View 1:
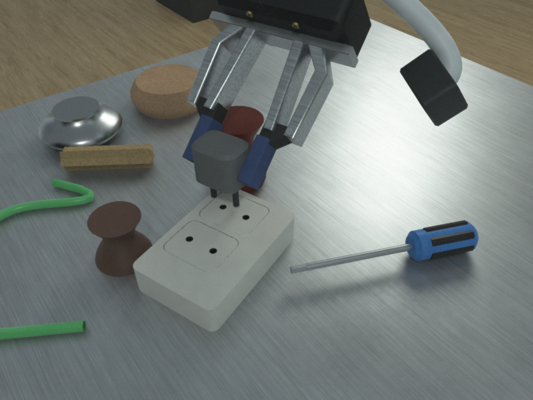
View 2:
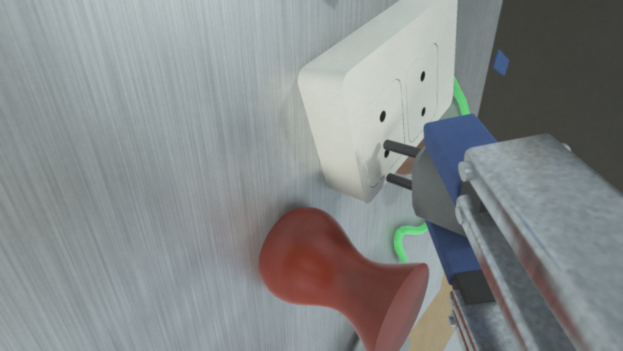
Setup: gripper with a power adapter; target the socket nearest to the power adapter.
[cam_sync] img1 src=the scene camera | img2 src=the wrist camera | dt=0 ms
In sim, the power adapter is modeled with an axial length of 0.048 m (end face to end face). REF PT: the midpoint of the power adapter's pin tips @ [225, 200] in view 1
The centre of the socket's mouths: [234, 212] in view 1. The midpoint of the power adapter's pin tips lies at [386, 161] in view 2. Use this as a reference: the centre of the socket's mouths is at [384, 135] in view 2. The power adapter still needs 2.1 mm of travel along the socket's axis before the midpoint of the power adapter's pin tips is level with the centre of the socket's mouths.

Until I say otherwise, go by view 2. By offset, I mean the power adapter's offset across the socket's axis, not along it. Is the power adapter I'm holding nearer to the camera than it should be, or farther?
It's farther than it should be.
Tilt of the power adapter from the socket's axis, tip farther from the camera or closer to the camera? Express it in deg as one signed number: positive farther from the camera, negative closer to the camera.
0
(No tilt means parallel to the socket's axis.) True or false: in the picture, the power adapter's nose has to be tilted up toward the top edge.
False
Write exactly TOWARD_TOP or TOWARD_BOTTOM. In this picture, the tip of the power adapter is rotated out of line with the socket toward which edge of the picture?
TOWARD_TOP
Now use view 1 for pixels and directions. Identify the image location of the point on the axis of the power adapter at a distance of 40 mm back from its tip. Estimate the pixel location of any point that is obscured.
[220, 152]
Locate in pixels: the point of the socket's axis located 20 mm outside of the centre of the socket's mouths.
[232, 189]
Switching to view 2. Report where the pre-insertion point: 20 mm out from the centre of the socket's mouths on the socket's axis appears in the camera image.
[430, 145]
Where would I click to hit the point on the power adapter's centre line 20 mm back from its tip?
[430, 175]
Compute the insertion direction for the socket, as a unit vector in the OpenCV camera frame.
[-0.73, -0.28, 0.62]
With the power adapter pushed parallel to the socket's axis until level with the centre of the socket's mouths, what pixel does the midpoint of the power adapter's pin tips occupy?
[382, 160]
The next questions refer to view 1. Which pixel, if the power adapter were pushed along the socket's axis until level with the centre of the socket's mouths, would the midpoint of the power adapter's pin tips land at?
[225, 203]
